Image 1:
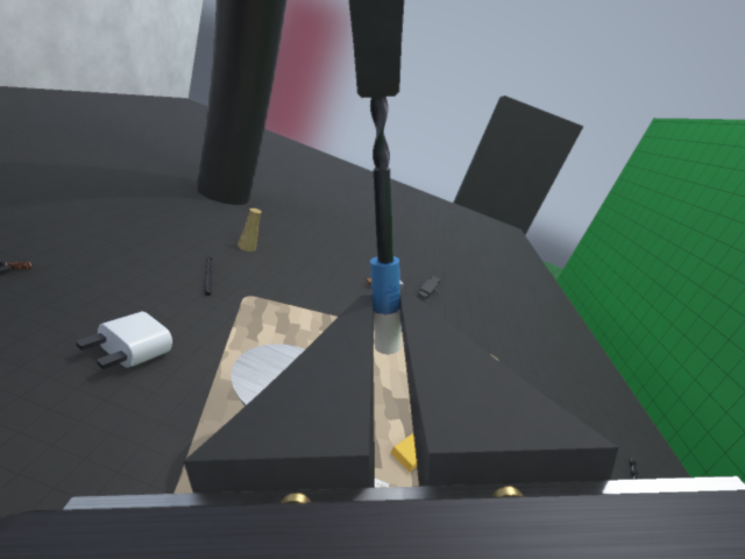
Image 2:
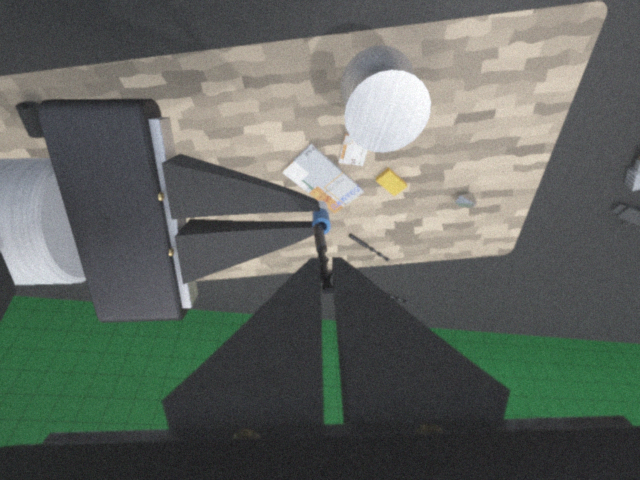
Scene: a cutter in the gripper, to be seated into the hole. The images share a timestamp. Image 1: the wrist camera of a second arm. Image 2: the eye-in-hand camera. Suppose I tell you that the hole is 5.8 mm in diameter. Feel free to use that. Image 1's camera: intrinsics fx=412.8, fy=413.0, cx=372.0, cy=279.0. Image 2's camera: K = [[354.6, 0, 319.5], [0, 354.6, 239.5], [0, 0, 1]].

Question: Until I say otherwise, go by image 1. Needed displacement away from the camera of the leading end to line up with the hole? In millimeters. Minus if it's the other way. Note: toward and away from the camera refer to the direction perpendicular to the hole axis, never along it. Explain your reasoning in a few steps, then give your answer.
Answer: Image 1: leading end at (385,261), hole at (384,260)
Image 2: leading end at (317,227), hole at (321,226)
Let g be the gap along the axis, d the offset away from image 1's camera, and s the offset to the right in image 1
s ≈ 0.2 mm
In image 1 it looks -0.2 mm out along the axis: 0.93 g + 0.37 d = -0.2
In image 2 it looks -2.2 mm across the axis (right is positive): 1.0 d - 0.1 s = -2.2
Solving: g = 0.7 mm, d = -2.2 mm
Answer: +2.2

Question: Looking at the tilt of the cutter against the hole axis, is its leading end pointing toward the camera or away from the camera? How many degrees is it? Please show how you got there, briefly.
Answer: Leading end at (385,261)
30 mm back along its center line: (381,172)
If it were straight, that would be at (382,173)
The difference has a component of 0.7 px away from the camera
At about 0.57 px/mm, that's 0.7 / 0.57 = 1.2 mm
Its tail end leans asin(1.2 / 30) = 2° that way, so its leading end points toward the camera
Answer: 2° toward

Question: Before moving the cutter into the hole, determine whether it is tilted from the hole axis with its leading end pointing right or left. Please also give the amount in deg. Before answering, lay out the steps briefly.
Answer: Leading end at (385,261)
30 mm back along its center line: (381,172)
If it were straight, that would be at (382,173)
The difference has a component of 0.5 px left
At about 3.16 px/mm, that's 0.5 / 3.16 = 0.2 mm
Its tail end leans asin(0.2 / 30) = 0° that way
Answer: 0°
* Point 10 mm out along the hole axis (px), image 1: (383,233)
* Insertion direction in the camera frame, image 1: [0.05, 0.91, 0.41]
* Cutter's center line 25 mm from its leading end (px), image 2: (320,244)
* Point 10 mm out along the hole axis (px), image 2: (322,233)
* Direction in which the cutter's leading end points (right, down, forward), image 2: [-0.07, -0.38, 0.92]
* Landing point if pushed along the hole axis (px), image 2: (317,227)
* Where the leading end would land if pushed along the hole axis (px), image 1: (385,263)

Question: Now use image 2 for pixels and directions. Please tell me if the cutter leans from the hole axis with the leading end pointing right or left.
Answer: Left

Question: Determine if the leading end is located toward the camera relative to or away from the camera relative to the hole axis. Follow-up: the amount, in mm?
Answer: 0.0 mm
